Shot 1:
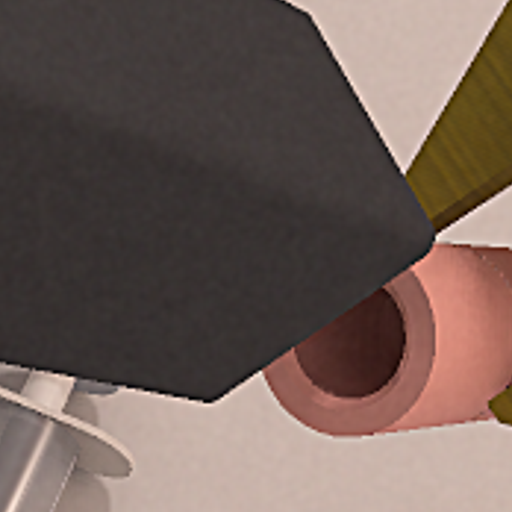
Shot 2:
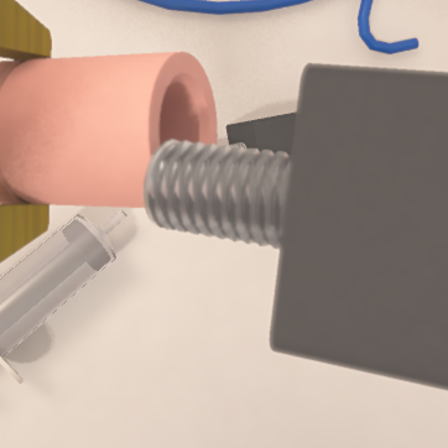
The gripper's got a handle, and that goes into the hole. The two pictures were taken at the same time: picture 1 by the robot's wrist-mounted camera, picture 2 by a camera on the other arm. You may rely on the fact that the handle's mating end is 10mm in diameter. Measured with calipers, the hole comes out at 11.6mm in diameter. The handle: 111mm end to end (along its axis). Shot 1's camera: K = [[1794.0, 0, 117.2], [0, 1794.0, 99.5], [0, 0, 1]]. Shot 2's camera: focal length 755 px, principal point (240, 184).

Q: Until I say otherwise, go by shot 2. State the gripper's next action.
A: Swing the handle's back end 5.7° up in the image and 4.4° farther from the camera, pivoting on its leading end. Shift the handle 6 mm up in the image and 6 mm farther from the camera. Then push it straight in.
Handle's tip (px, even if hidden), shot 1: (355, 240)
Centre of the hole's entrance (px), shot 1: (343, 335)
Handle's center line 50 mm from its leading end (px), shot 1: (34, 126)
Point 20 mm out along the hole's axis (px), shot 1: (233, 338)
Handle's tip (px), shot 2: (165, 183)
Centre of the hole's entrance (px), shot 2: (186, 130)
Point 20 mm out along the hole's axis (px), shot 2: (353, 129)
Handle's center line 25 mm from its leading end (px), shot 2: (389, 215)
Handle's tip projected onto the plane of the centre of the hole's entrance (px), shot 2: (160, 183)
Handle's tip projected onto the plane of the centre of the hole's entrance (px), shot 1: (359, 240)
